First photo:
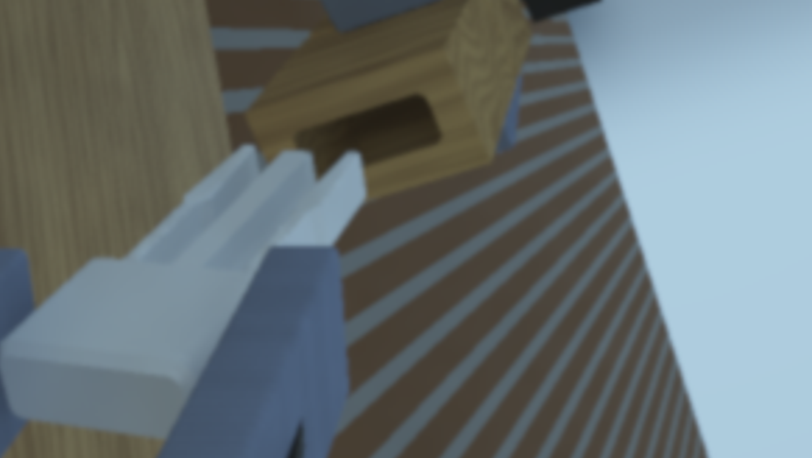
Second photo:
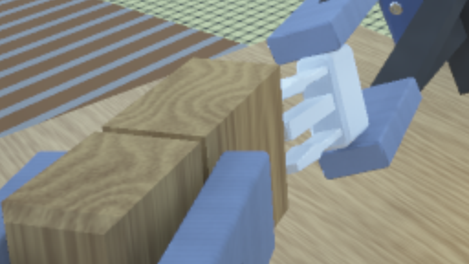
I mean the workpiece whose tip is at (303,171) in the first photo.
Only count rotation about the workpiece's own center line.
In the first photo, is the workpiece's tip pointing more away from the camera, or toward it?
Away

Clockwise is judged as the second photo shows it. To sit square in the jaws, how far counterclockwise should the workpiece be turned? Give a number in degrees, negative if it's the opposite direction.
4

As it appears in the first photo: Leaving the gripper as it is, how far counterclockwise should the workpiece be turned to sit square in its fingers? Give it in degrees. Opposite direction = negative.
-4

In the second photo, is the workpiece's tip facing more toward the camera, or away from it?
Toward
